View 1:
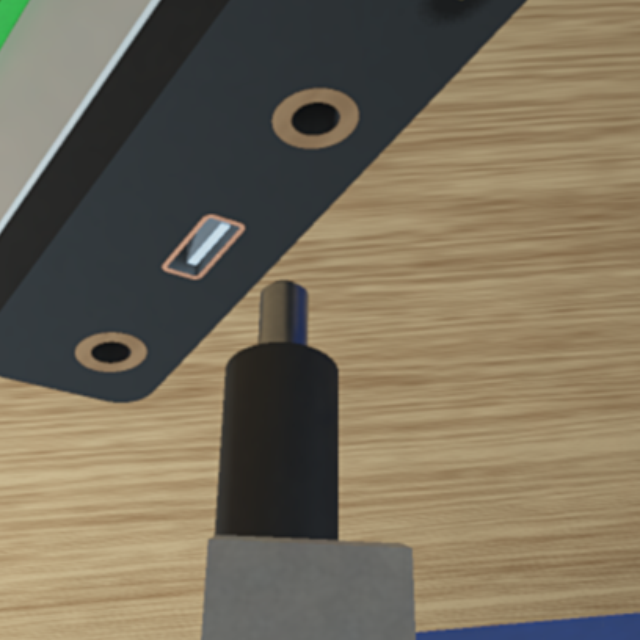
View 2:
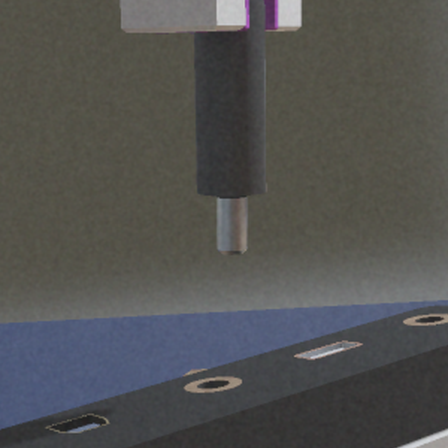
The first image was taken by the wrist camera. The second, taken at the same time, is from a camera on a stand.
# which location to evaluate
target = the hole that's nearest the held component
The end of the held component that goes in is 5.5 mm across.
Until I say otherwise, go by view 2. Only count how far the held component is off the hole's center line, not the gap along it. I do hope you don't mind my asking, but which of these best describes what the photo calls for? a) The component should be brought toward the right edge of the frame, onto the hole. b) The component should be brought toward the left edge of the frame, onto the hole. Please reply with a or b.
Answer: b
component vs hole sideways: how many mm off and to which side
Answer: 6.3 mm, right
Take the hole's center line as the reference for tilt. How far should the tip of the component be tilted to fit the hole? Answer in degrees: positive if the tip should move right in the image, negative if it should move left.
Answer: +6°
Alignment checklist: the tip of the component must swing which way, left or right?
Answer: right
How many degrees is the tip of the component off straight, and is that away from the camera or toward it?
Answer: 2°, away from the camera
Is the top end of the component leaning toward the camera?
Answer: Yes
